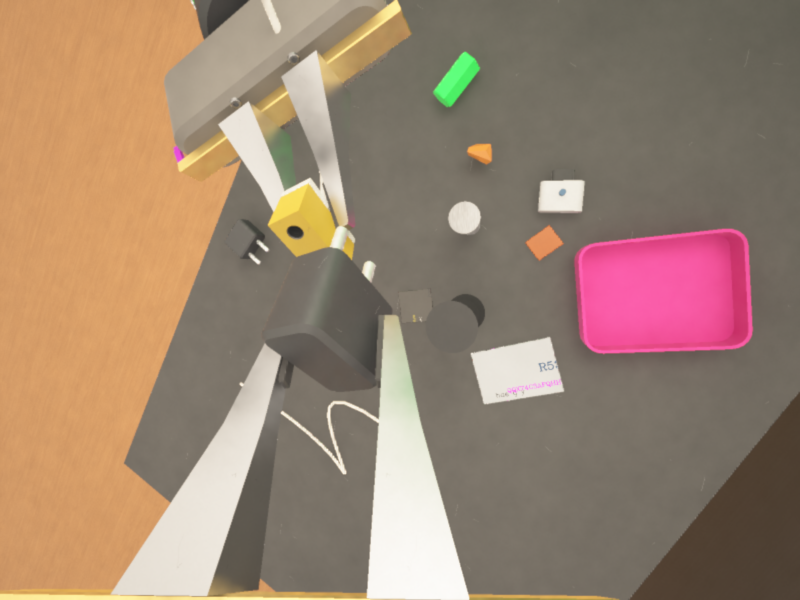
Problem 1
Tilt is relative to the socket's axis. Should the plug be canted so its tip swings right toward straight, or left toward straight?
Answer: Left

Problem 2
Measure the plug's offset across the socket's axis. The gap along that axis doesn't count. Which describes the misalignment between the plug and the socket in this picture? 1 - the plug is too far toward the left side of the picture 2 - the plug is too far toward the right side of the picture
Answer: 2

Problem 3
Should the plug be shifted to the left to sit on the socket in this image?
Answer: Yes

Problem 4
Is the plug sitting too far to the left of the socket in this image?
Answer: No

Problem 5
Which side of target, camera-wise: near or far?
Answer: Near.

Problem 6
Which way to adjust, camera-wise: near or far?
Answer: Far.

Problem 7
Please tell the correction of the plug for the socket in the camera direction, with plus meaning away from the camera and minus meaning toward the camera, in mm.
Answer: +7.2 mm

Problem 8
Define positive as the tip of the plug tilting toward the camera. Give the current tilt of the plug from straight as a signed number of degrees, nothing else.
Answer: 8.6

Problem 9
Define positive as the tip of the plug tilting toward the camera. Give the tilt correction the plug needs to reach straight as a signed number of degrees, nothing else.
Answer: -8.6

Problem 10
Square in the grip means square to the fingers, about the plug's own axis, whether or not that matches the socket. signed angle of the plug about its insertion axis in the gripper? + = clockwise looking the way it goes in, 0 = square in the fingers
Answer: -25.7°
